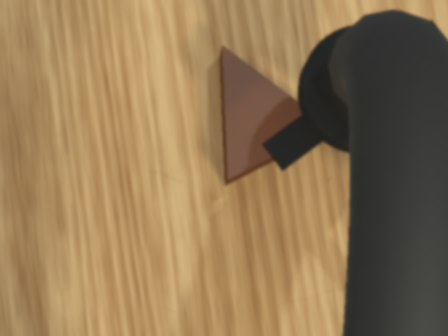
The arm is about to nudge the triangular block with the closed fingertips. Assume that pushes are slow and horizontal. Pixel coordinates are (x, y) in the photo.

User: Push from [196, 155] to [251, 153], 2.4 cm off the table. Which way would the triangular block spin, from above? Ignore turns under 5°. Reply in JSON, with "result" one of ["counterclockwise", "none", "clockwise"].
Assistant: {"result": "counterclockwise"}
